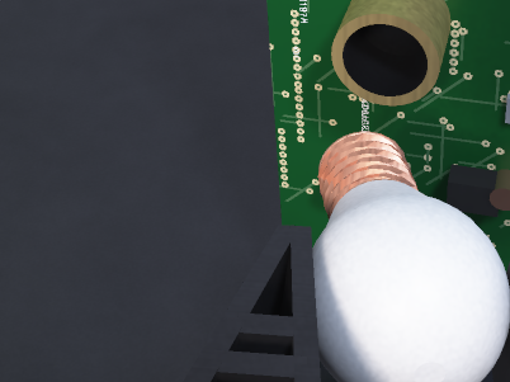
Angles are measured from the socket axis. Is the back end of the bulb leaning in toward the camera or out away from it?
toward
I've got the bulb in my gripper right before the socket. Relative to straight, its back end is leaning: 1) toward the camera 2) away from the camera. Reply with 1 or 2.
1
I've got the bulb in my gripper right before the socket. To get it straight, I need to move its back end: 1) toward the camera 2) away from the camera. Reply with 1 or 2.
2
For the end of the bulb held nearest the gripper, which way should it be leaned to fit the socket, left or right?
left
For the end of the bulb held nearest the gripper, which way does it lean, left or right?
right
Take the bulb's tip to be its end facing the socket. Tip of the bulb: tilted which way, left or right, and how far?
20° to the left
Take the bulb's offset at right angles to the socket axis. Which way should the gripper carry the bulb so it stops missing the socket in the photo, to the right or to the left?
It should carry it to the left.
